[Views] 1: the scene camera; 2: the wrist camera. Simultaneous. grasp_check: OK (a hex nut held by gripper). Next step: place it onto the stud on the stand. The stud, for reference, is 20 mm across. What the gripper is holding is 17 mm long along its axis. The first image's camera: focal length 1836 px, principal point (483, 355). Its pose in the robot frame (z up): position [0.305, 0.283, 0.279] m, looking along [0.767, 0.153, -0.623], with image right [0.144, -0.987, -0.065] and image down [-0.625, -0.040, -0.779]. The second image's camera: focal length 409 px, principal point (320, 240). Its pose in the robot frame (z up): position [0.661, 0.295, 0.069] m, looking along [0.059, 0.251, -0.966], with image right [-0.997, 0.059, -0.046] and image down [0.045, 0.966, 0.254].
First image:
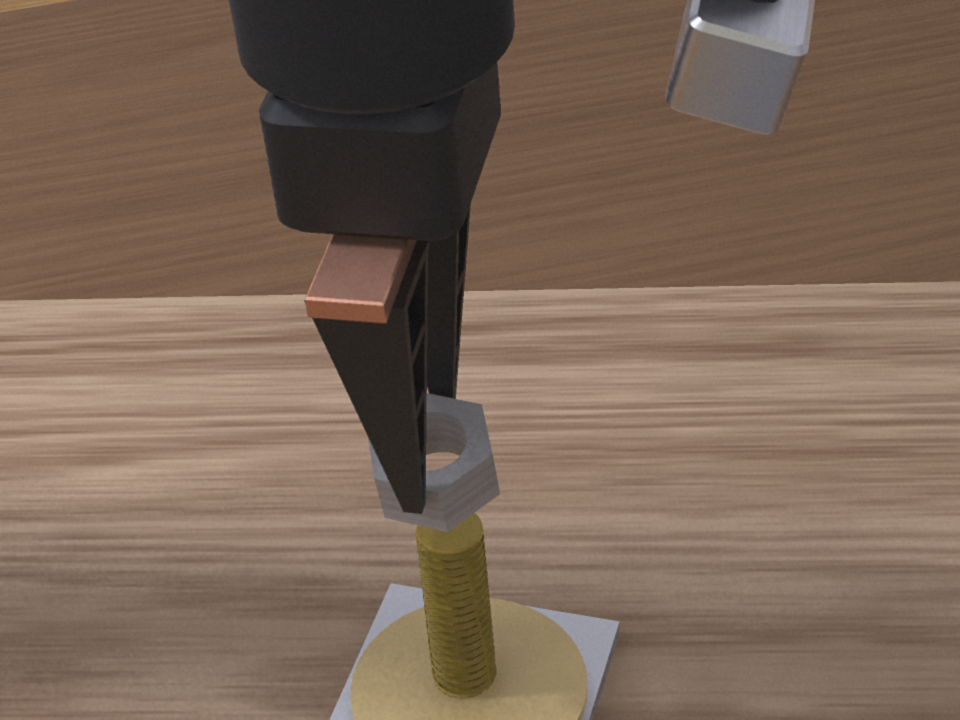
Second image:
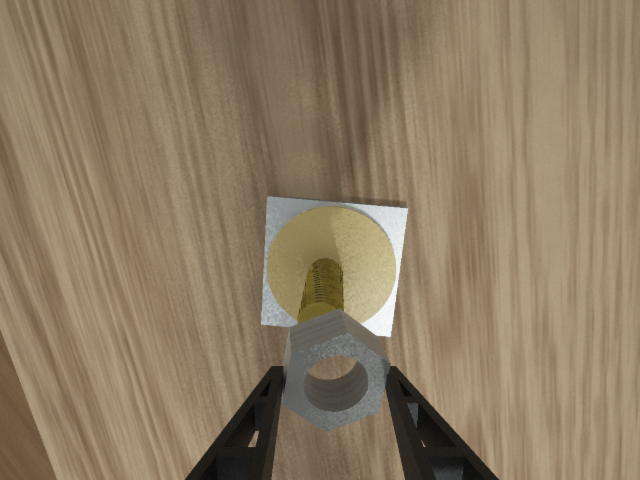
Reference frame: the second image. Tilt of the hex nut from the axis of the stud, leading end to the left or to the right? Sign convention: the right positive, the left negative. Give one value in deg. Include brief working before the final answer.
Leading end at (329, 354)
10 mm back along its center line: (333, 371)
If it were straight, that would be at (329, 370)
The difference has a component of 4.4 px to the right
At about 3.0 px/mm, that's 4.4 / 3.0 = 1.5 mm
Its rear end leans asin(1.5 / 10) = 9° that way, so its leading end points to the left
So: -9
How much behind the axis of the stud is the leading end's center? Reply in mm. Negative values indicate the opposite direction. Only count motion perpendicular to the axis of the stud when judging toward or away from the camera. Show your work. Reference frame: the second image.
The second image: leading end at (329, 354), stud at (320, 325)
The first image: leading end at (438, 481), stud at (448, 527)
Let g be the gap along the axis, d the offset away from the second image's camera, and s the offset to the right in the second image
s ≈ 4.3 mm
In the second image it looks 9.8 mm out along the axis: 0.45 g + 0.89 d - 0.03 s = 9.8
In the first image it looks 13.0 mm out along the axis: 0.72 g + 0.24 d - 0.65 s = 13.0
Solving: g = 21.9 mm, d = 0.1 mm
So: 0.1
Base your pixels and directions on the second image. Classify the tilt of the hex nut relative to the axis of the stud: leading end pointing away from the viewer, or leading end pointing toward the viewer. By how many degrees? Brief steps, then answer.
Leading end at (329, 354)
10 mm back along its center line: (333, 371)
If it were straight, that would be at (329, 370)
The difference has a component of 0.7 px away from the viewer
At about 2.65 px/mm, that's 0.7 / 2.65 = 0.3 mm
Its rear end leans asin(0.3 / 10) = 2° that way, so its leading end points toward the viewer
So: 2 degrees toward
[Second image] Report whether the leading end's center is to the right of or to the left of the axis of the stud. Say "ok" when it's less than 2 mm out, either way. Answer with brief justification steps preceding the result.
Leading end at (329, 354), stud at (320, 325)
Gap along the axis ≈ 21.9 mm
Pushed straight on, it lands at (331, 326)
Its miss has a component of 10.6 px to the right
Scale that way ≈ 2.45 px/mm
Offset = 10.6 / 2.45 = 4.3 mm
So: Right
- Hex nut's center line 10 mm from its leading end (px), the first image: (432, 457)
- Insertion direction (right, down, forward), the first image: [0.06, 0.78, 0.62]
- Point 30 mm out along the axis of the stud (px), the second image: (316, 365)
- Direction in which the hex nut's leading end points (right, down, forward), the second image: [-0.10, -0.29, 0.95]
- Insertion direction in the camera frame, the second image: [0.05, -0.25, 0.97]
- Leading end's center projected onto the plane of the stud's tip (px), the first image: (444, 538)
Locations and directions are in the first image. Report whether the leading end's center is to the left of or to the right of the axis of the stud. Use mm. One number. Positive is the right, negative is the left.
-1.6
